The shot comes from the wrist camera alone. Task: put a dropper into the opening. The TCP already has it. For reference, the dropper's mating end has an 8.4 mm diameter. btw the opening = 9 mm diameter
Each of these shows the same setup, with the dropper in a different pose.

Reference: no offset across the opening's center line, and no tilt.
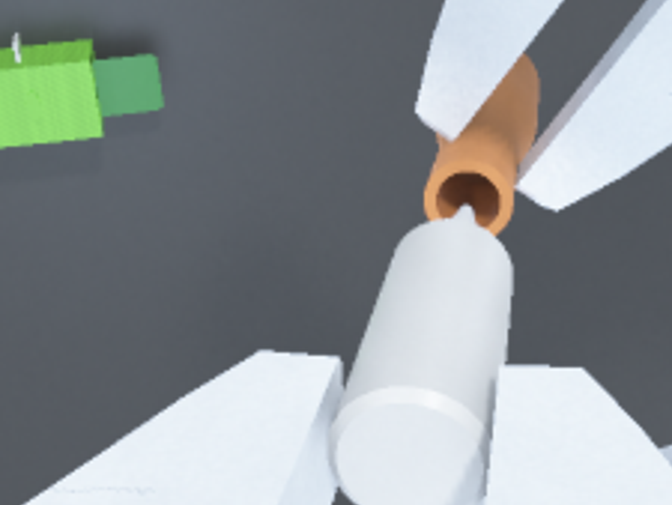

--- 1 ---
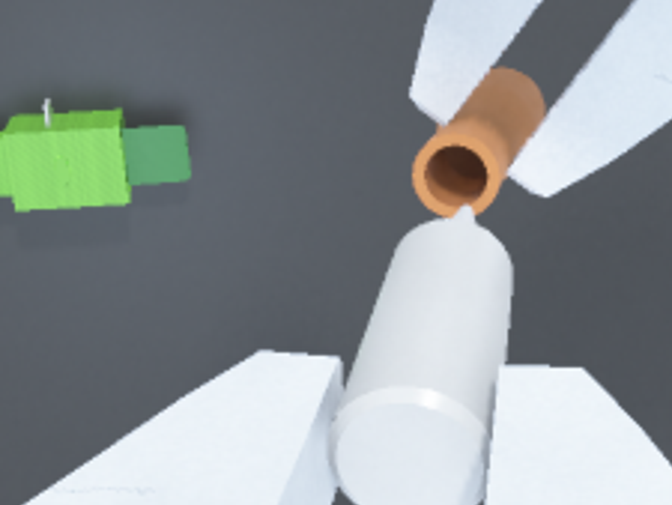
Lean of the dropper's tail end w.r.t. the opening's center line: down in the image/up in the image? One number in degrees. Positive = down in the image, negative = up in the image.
7.0
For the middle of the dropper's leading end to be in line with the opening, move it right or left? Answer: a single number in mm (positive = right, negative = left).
-2
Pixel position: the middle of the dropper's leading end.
[466, 211]

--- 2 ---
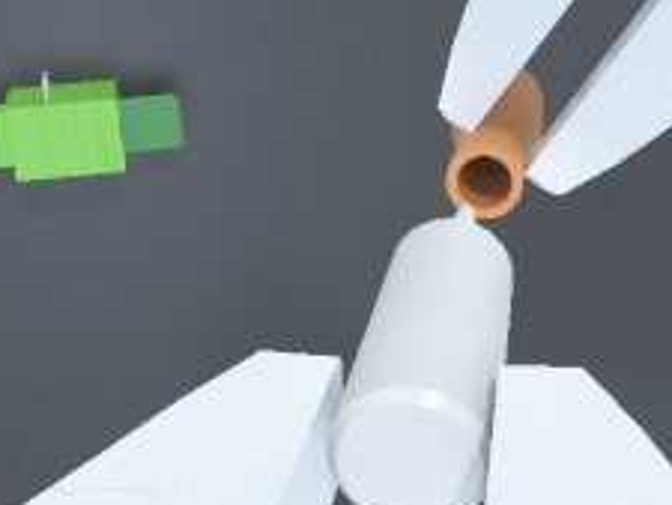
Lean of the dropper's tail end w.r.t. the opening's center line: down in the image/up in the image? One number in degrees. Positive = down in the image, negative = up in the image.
3.5
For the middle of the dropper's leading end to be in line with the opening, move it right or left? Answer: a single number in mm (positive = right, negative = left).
1
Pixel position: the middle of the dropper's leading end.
[466, 211]

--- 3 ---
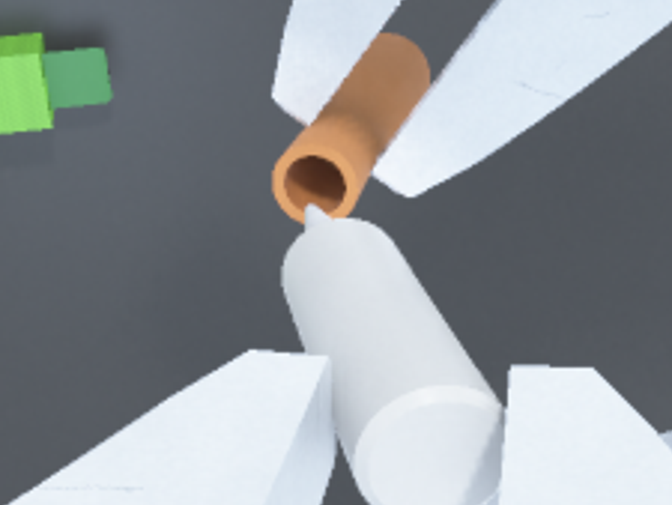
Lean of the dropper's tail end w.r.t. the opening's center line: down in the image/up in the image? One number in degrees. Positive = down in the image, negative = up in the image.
0.8
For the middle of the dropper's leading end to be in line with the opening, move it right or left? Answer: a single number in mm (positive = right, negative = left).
-1
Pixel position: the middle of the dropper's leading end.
[311, 209]

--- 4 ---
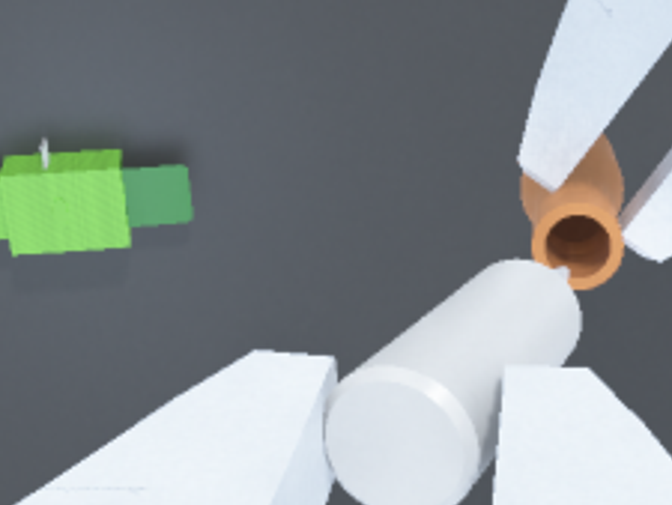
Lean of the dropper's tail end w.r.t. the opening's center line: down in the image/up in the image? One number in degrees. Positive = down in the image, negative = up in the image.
-0.8
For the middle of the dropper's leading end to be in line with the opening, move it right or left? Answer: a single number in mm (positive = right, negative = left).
2
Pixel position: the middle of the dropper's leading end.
[563, 272]

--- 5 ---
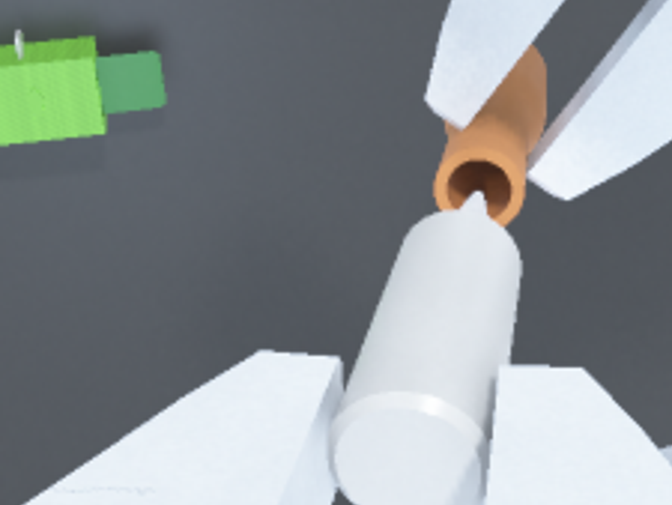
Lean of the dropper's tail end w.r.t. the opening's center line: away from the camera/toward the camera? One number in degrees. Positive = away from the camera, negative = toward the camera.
2.6
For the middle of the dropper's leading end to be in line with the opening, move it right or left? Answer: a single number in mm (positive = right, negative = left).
0
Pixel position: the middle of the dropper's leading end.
[477, 197]

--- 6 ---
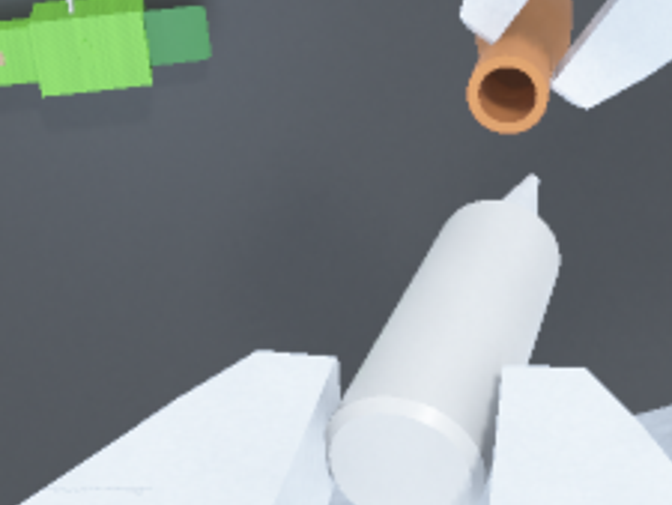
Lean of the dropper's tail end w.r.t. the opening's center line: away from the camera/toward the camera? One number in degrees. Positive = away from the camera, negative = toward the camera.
5.4
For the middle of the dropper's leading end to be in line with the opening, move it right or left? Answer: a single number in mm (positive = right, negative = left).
-6
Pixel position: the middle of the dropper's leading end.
[532, 180]

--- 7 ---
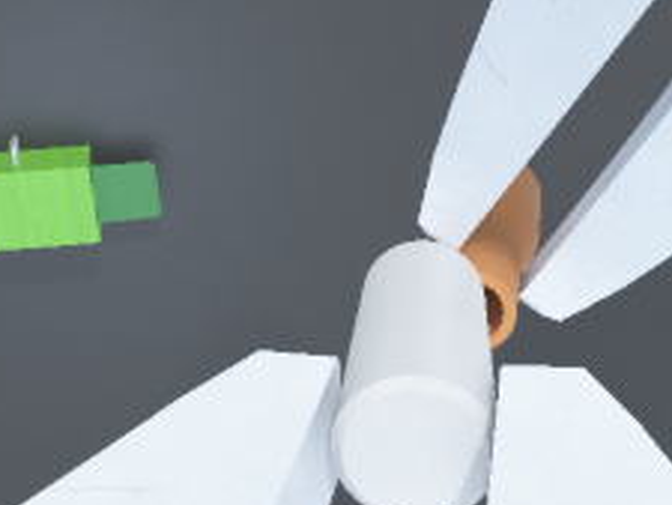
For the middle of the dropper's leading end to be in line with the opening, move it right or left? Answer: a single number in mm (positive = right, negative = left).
9
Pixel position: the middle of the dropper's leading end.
[426, 245]
